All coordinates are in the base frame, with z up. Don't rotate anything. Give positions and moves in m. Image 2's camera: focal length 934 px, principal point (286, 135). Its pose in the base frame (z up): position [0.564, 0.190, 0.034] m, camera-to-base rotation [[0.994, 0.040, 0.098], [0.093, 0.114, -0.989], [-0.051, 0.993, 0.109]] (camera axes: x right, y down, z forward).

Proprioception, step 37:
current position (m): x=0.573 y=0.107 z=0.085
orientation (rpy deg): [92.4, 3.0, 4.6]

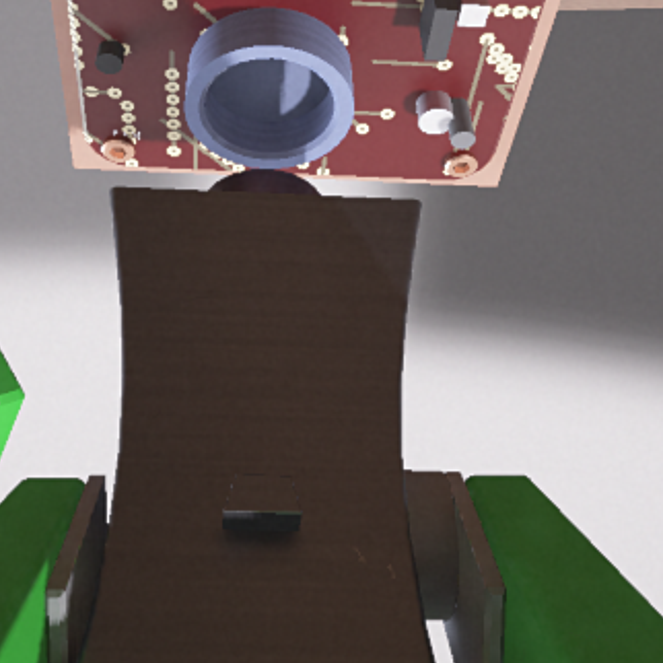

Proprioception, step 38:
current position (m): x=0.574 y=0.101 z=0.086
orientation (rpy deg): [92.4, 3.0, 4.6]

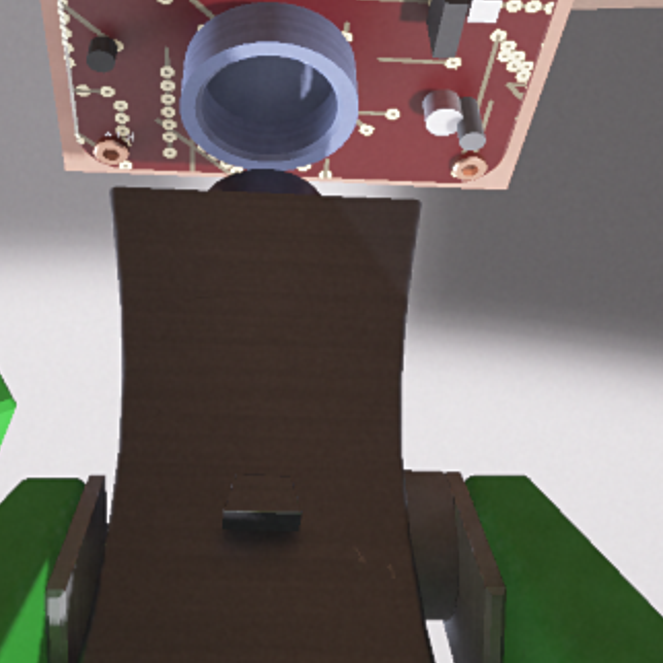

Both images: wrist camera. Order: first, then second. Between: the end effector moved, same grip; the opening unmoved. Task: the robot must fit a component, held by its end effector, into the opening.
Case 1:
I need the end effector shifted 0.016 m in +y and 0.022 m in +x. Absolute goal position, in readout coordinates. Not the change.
x=0.596 y=0.117 z=0.086
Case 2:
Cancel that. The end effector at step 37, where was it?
x=0.573 y=0.107 z=0.085
